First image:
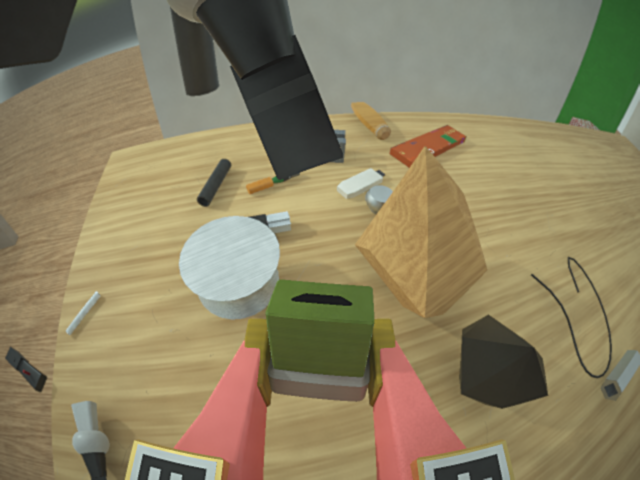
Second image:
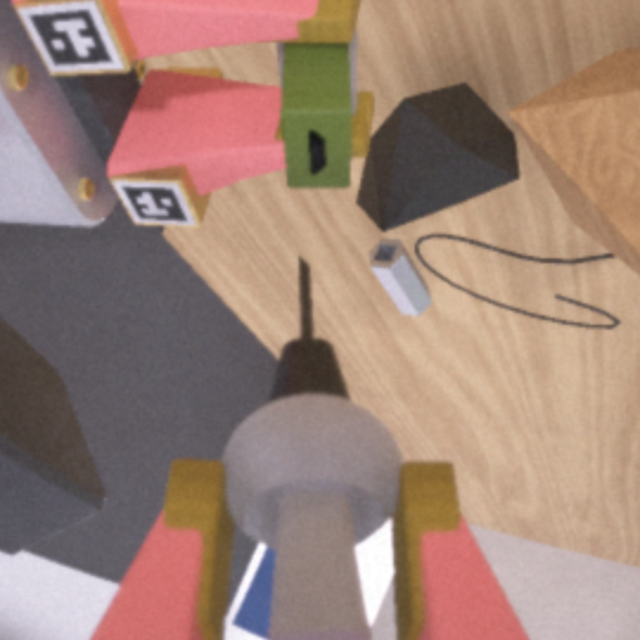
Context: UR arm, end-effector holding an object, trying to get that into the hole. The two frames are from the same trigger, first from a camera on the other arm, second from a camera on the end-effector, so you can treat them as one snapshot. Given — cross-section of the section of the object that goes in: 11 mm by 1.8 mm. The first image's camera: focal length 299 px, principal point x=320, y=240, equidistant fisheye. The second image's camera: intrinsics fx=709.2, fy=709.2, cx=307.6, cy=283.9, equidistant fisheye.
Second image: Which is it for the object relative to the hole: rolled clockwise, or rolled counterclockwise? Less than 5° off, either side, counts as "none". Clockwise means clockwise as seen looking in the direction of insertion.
none
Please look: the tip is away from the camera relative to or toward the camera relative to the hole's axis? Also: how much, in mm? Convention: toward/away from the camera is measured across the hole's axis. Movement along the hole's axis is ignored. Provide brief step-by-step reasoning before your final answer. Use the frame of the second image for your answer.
The second image: tip at x=304, y=283, hole at x=317, y=153
The first image: tip at x=311, y=168, hole at x=322, y=299
Let g be the gap along the axis, d the offset away from the second image's camera, and s the offset to the right in the second image
s ≈ -1.8 mm
In the second image it looks 19.3 mm out along the axis: 0.77 g + 0.64 d + 0.01 s = 19.3
In the first image it looks -2.2 mm across the axis (right is positive): 0.99 d + 0.12 s = -2.2
Solving: g = 26.8 mm, d = -2.0 mm
=> 2.0 mm toward
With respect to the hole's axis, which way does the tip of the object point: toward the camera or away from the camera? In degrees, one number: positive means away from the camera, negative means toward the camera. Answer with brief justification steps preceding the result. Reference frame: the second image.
If it were straight, the object would be seen about 60° from end-on
It's seen about 38° from end-on
Its back end leans 60 - 38 = 22° toward the camera, so its tip points away from the camera
=> 22
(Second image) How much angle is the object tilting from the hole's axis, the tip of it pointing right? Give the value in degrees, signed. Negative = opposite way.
-2
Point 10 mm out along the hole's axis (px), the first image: x=323, y=257
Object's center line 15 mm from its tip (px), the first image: x=274, y=77
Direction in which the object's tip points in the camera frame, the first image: [0.36, 0.86, 0.37]
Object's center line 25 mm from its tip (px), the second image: x=309, y=409
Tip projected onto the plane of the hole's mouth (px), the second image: x=306, y=145
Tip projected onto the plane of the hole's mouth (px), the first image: x=310, y=304
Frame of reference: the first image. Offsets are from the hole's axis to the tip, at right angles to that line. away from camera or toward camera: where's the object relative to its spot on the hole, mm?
toward camera, 1.5 mm
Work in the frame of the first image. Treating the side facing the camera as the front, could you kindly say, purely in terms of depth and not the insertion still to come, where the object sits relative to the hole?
In front of it
